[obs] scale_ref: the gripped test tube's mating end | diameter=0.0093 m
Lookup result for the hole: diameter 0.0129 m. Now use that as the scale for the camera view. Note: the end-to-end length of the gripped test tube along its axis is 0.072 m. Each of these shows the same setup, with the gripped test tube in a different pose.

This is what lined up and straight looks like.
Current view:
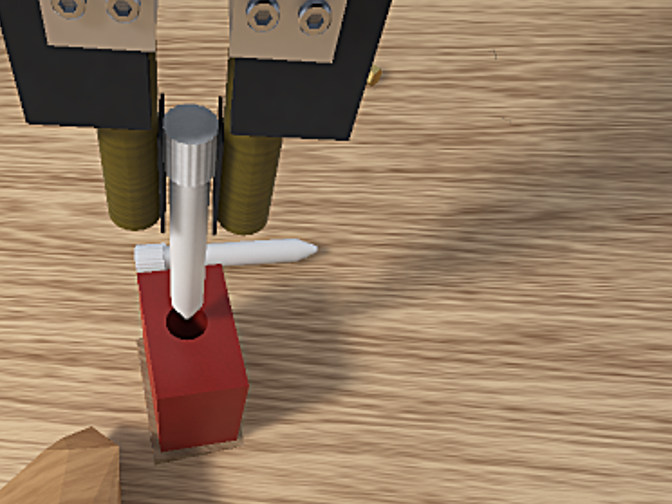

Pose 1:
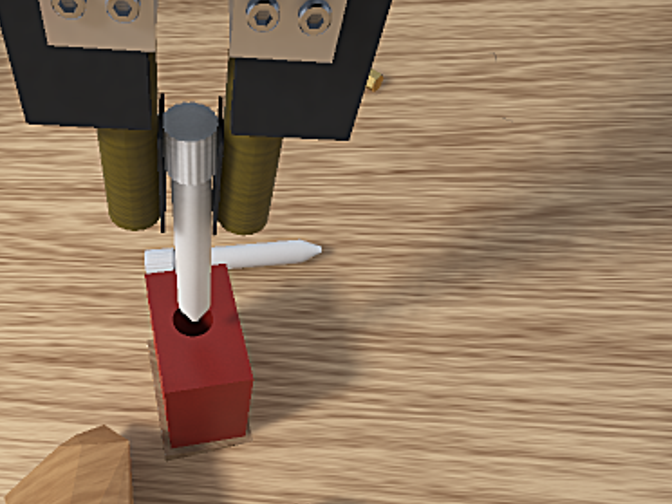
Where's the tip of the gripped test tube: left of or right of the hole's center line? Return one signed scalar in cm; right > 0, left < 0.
0.1
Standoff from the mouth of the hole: 0.9 cm

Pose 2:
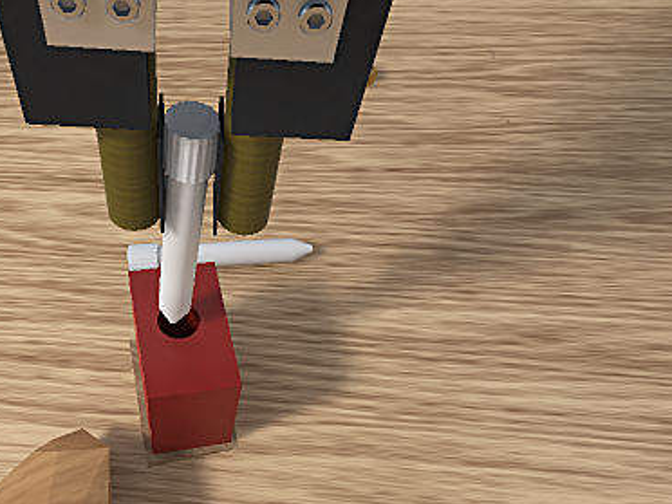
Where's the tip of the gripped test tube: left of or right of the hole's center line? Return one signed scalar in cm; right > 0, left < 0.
-0.2
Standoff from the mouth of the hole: 0.0 cm
